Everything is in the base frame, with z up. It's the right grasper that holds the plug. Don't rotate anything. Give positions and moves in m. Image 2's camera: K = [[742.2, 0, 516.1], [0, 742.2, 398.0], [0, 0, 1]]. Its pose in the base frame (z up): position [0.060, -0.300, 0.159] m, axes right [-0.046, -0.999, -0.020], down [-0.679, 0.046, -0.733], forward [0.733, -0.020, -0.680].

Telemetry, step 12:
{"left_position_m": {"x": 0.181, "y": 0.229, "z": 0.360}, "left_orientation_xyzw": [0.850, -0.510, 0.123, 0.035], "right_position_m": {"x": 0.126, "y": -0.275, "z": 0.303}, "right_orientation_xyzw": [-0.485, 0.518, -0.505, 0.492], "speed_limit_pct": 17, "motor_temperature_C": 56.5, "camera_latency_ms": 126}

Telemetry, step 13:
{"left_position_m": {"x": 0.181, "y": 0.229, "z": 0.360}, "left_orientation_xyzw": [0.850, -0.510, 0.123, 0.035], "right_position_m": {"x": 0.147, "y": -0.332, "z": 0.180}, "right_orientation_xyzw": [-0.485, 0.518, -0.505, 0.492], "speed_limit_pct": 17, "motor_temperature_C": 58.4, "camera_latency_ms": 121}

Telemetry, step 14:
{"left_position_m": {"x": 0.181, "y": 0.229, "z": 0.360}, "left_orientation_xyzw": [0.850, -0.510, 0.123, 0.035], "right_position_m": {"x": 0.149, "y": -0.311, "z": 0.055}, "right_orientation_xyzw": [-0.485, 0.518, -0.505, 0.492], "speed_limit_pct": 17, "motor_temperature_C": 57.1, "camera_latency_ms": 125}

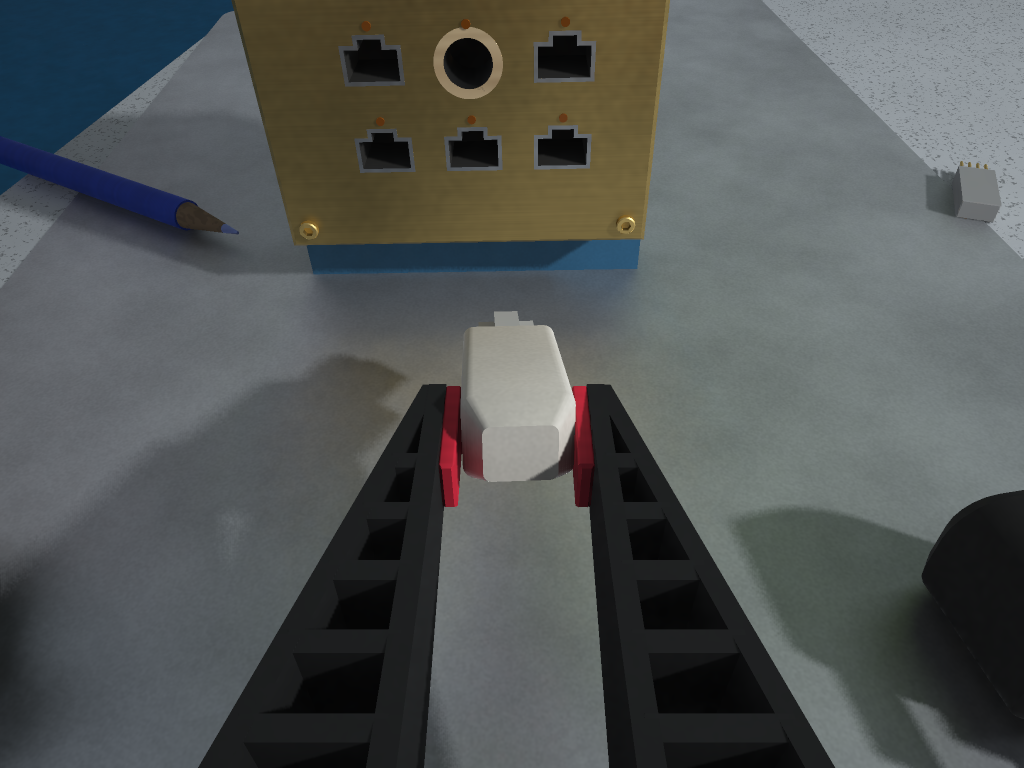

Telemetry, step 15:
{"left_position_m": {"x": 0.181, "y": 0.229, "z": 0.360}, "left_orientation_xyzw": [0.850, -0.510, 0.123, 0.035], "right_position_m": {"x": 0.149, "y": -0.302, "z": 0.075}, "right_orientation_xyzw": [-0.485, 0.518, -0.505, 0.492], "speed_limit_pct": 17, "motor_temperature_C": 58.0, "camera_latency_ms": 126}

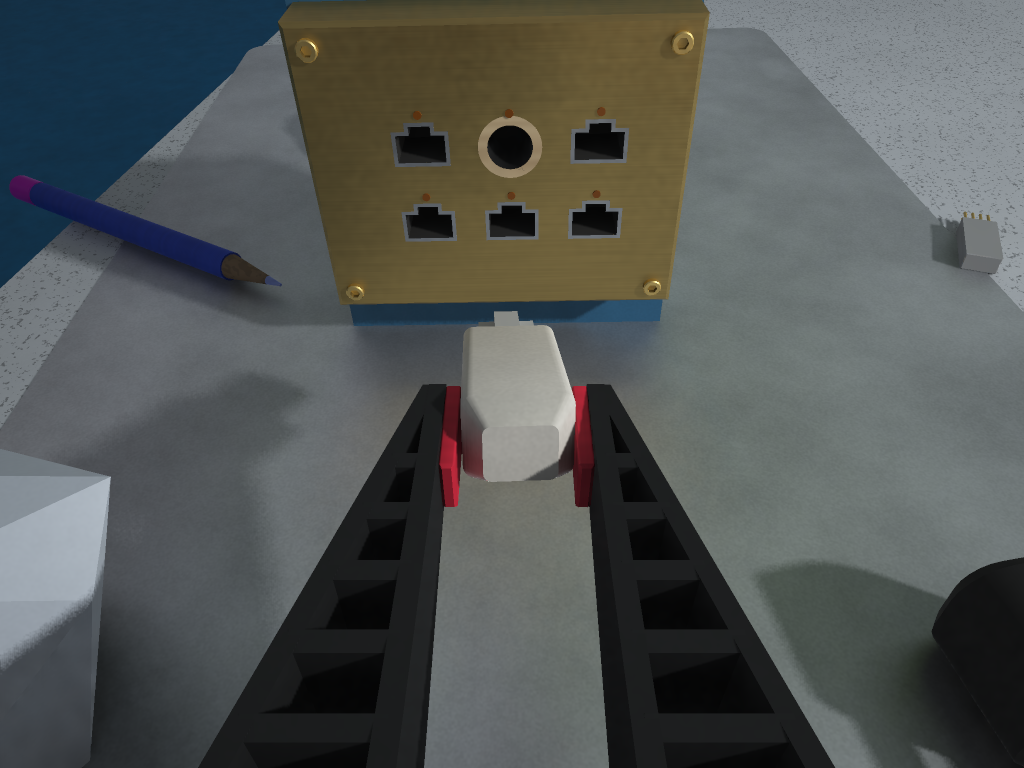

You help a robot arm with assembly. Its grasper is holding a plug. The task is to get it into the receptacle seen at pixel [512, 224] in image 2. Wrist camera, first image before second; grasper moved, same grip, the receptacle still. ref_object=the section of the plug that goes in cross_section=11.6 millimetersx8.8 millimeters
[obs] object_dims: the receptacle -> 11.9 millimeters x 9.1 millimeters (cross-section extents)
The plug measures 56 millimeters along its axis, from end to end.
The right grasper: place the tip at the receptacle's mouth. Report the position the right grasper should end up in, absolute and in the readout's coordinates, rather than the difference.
{"x": 0.196, "y": -0.305, "z": 0.075}

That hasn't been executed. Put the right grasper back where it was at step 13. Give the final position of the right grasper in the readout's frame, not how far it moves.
{"x": 0.147, "y": -0.332, "z": 0.180}

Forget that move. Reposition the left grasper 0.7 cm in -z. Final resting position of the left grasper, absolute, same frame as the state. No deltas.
{"x": 0.181, "y": 0.229, "z": 0.353}
